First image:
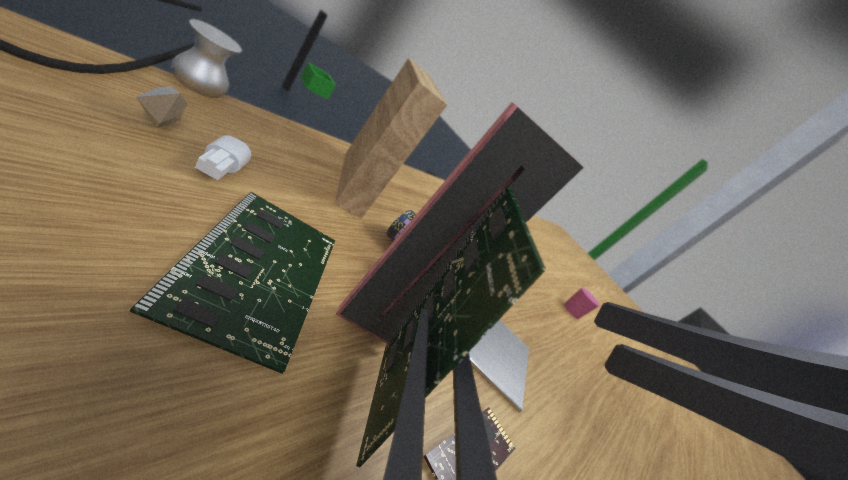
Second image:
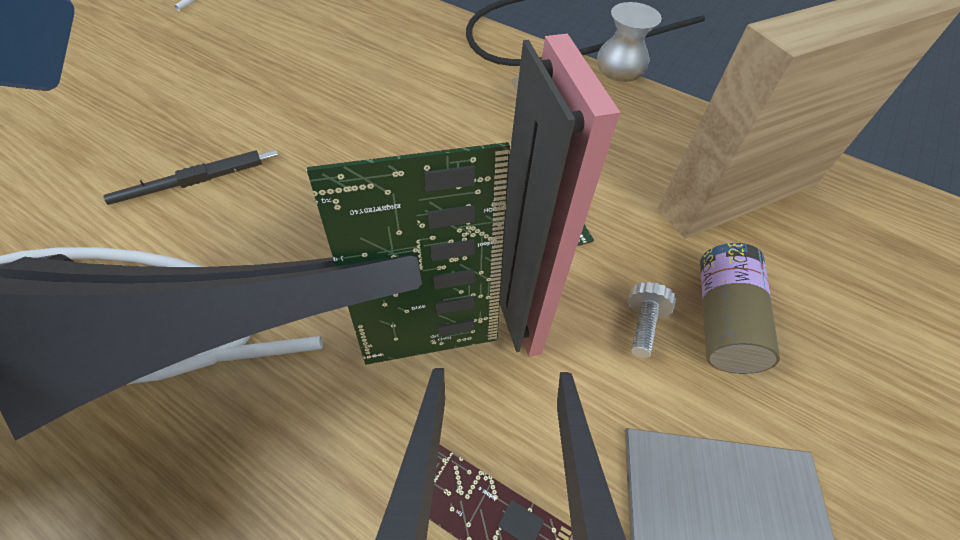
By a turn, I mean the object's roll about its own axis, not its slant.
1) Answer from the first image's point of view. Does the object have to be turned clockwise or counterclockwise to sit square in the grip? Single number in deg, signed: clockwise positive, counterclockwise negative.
-30.3
